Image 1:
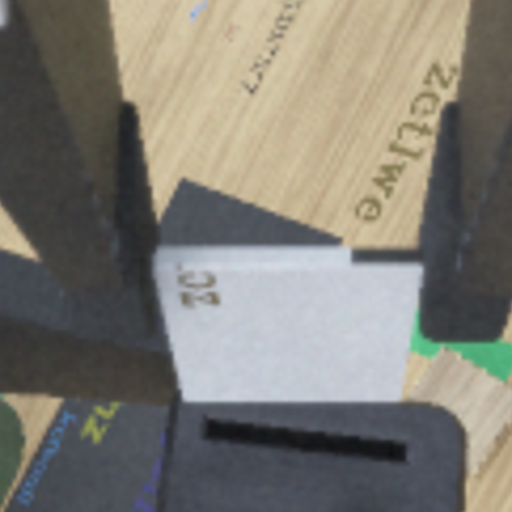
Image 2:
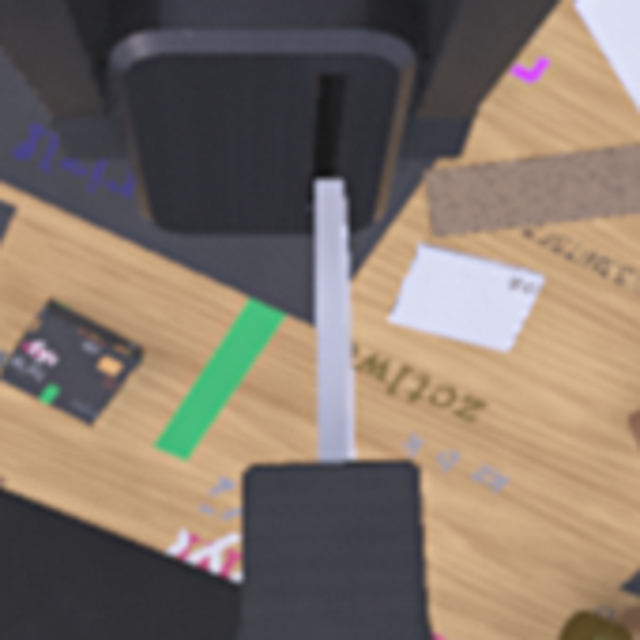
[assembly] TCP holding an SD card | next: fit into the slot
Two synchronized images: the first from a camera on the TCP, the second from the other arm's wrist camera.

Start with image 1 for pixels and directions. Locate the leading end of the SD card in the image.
(292, 393)
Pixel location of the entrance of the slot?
(307, 438)
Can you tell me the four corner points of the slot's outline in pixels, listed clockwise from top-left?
(208, 416), (409, 440), (407, 459), (205, 435)
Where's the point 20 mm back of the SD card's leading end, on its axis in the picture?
(289, 315)
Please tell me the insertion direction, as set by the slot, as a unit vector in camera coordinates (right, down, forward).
[-0.07, 0.29, 0.95]
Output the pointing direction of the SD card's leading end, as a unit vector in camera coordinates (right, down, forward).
[0.01, 0.29, 0.96]
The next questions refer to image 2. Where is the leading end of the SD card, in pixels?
(335, 253)
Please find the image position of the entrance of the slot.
(326, 149)
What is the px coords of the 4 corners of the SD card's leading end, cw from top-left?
(315, 178), (342, 177), (351, 314), (329, 314)
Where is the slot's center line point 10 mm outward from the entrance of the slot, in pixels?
(328, 246)
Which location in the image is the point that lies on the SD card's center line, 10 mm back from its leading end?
(337, 356)
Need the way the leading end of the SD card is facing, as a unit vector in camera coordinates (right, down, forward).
[0.01, -0.89, 0.45]
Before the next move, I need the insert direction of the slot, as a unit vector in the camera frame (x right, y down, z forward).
[0.00, -0.93, 0.37]
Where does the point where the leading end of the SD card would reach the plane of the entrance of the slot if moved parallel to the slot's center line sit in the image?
(332, 134)
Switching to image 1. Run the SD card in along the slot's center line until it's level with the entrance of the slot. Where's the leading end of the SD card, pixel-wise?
(284, 432)
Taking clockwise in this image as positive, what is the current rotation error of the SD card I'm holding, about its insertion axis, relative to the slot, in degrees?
-6°
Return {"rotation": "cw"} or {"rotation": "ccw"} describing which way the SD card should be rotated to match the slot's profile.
{"rotation": "cw"}
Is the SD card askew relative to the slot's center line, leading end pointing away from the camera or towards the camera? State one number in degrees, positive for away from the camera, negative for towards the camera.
1
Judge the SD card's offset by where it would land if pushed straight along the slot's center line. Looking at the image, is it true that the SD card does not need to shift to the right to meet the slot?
No
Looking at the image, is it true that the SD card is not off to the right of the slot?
Yes
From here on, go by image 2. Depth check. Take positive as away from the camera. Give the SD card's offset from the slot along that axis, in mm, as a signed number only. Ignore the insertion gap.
-3
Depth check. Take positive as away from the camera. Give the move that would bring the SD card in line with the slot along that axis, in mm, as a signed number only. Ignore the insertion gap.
+3
